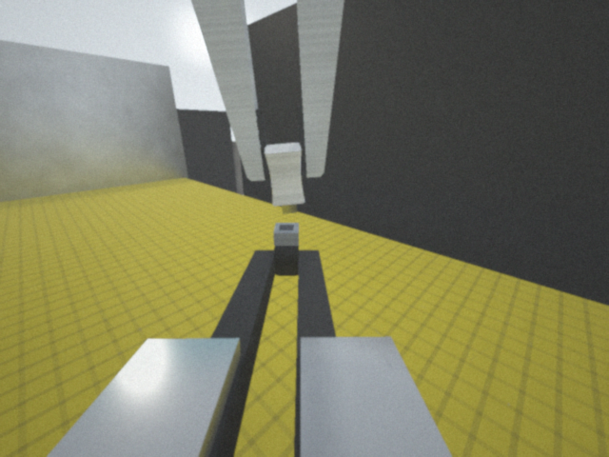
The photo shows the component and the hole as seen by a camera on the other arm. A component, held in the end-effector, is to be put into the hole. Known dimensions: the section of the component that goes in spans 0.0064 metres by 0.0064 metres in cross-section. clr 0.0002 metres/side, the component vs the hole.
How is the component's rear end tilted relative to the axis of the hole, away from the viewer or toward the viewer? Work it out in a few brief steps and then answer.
If it were straight, the component would be seen about 70° from end-on
It's seen about 59° from end-on
Its rear end leans 70 - 59 = 11° toward the viewer, so its tip points away from the viewer
Answer: Toward

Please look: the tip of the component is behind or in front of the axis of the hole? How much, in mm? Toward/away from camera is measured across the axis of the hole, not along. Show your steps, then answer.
Tip at [289, 209], hole at [286, 227]
Gap along the axis ≈ 8.8 mm
Pushed straight in, it lands at [290, 227]
Its miss has a component of 0.6 px toward the viewer
Scale that way ≈ 0.87 px/mm
Offset = 0.6 / 0.87 = 0.7 mm
Answer: In front, 0.7 mm
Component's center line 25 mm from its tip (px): [283, 155]
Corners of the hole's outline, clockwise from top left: [279, 224], [293, 224], [293, 230], [278, 230]
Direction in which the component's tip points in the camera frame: [0.06, 0.81, 0.59]
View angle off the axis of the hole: 66°
